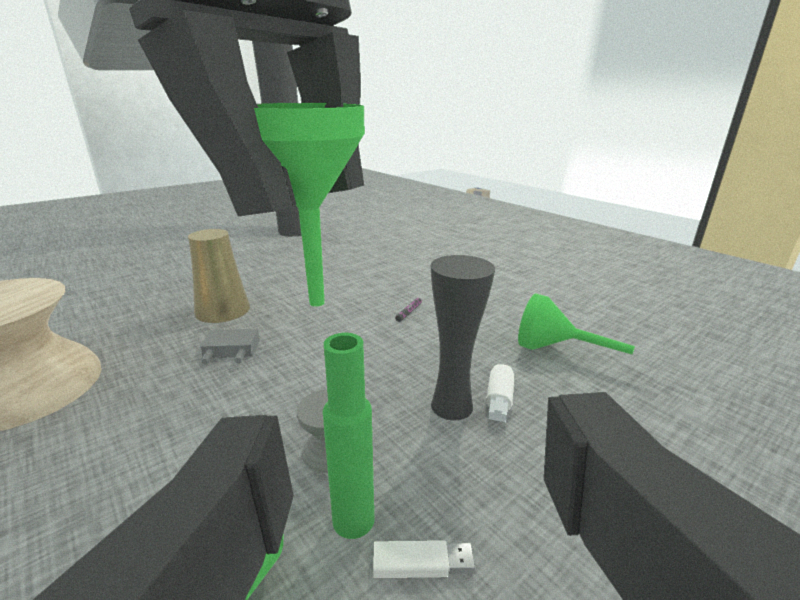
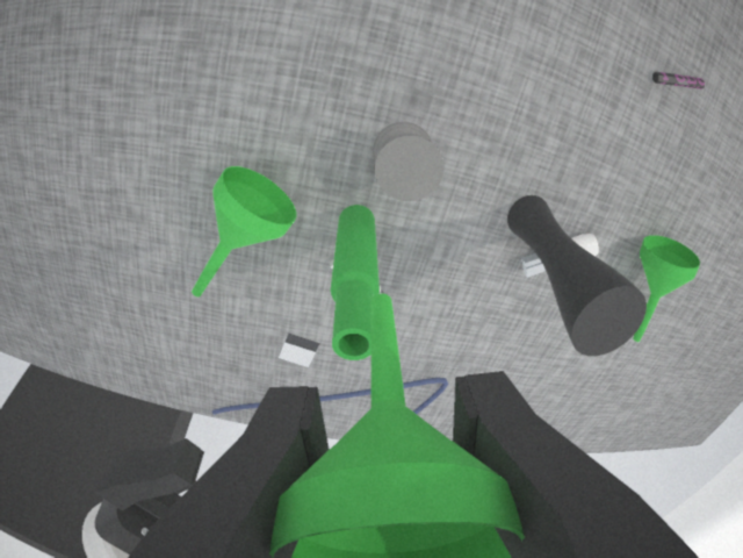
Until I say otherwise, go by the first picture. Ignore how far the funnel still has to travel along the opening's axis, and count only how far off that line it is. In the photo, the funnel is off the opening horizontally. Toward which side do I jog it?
The right side
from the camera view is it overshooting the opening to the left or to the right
to the left
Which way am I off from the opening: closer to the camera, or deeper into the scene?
Deeper into the scene.
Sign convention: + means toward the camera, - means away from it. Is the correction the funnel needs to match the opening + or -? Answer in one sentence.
The correction is +.
